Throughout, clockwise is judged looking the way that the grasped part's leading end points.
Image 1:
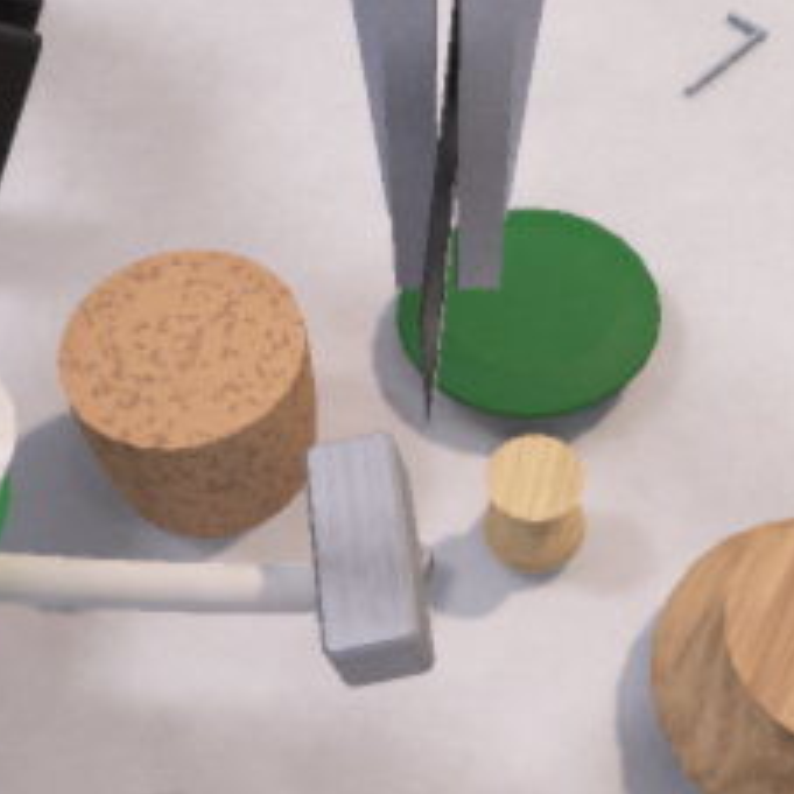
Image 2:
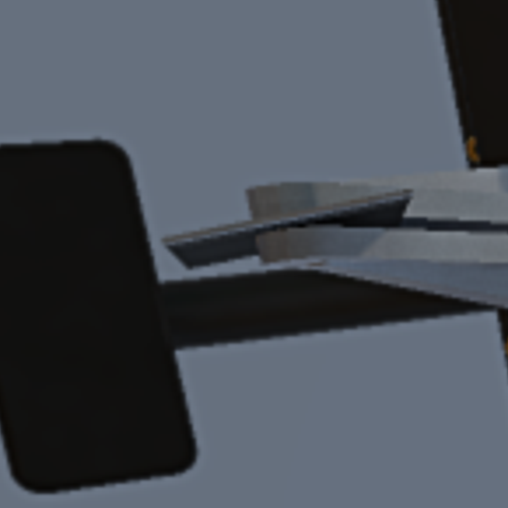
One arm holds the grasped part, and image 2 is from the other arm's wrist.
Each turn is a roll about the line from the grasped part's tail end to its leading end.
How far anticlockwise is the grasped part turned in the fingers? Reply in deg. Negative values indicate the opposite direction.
-6
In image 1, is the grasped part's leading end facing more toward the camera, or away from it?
Away
